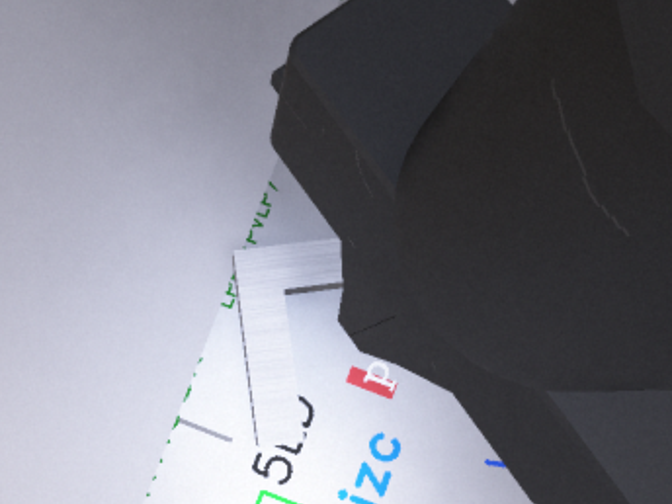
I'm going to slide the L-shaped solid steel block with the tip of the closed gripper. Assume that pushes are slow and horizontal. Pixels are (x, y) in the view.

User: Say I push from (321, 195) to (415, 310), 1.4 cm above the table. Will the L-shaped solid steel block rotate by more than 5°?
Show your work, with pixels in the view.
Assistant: In the view, it goes mostly down.
The center of mass is at (302, 310).
The push's line passes right of the center of mass.
Pushing down, right of the center of mass, turns it clockwise.
Answer: Yes
